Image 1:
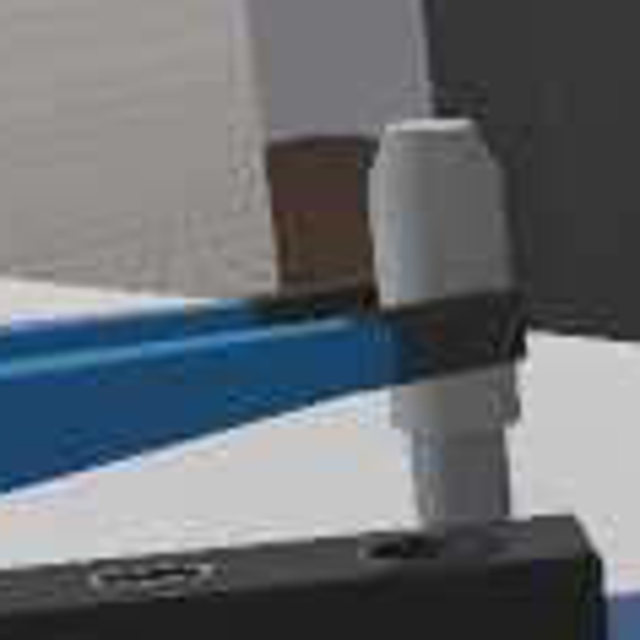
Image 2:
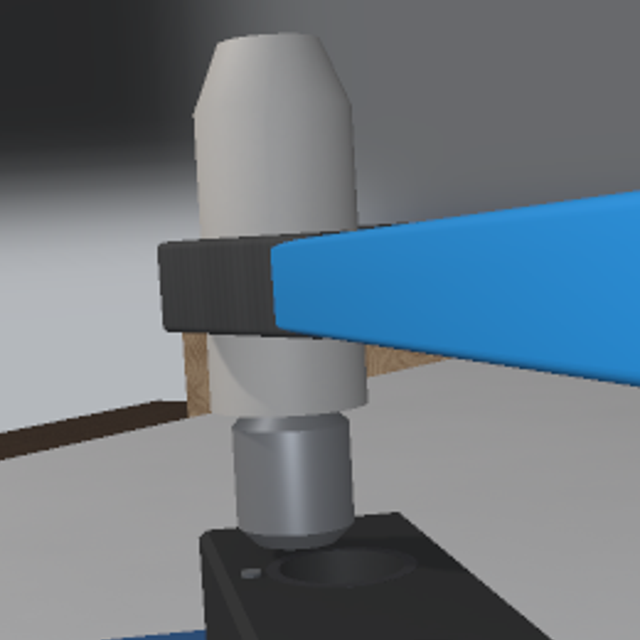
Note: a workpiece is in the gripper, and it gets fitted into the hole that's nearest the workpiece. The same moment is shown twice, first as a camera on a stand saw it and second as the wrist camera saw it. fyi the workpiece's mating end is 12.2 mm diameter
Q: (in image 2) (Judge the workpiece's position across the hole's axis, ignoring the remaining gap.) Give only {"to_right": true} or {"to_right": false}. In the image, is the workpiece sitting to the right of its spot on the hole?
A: {"to_right": false}

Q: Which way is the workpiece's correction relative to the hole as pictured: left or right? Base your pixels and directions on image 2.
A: Right

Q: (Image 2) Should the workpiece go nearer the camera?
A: Yes

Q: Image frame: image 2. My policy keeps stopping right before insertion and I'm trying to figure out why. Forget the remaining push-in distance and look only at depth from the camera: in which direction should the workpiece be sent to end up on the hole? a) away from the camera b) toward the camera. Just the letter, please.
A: b

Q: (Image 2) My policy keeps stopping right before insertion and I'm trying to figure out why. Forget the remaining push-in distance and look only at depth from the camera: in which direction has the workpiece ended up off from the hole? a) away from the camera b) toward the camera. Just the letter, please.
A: a
